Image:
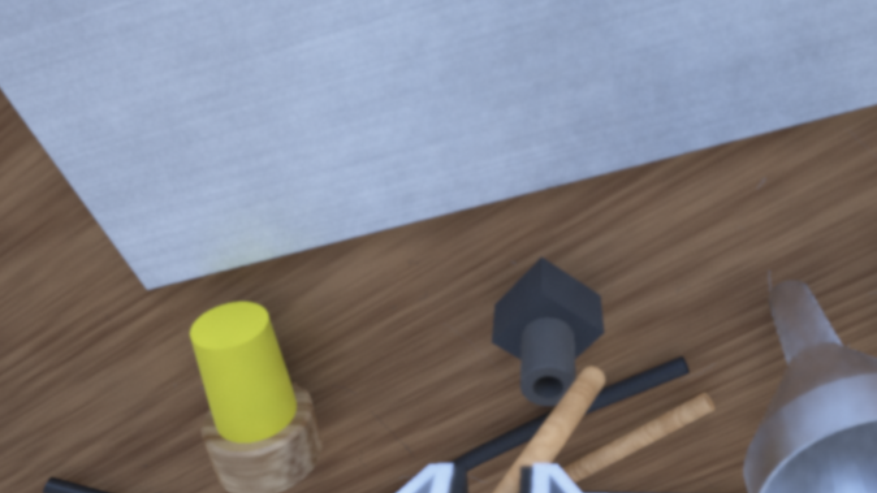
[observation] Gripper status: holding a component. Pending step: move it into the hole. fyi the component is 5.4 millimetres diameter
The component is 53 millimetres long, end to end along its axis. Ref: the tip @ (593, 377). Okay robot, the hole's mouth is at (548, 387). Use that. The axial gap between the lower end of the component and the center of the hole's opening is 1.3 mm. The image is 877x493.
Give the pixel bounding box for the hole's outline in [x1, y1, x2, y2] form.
[532, 375, 563, 398]

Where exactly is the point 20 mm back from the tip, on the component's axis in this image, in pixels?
(555, 431)

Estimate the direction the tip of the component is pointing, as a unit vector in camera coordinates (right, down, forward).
[0.41, -0.37, 0.84]

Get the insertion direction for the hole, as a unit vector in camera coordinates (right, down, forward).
[-0.01, -0.55, 0.84]

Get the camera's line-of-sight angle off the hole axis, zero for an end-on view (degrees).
44.3

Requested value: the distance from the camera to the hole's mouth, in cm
17.0 cm

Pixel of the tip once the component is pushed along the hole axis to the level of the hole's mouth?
(593, 373)

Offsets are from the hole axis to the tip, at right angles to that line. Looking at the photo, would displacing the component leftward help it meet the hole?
Yes

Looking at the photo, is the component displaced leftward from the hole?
No

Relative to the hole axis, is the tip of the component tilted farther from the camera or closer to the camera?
Farther

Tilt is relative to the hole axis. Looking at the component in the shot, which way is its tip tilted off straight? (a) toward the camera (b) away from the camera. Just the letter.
b

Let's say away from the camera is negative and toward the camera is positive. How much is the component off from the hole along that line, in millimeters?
+3.6 mm

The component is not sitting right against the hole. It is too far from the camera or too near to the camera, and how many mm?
Too near to the camera, by 3.6 mm.

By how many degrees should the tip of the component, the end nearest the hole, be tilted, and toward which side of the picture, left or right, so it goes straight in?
24.4° to the left
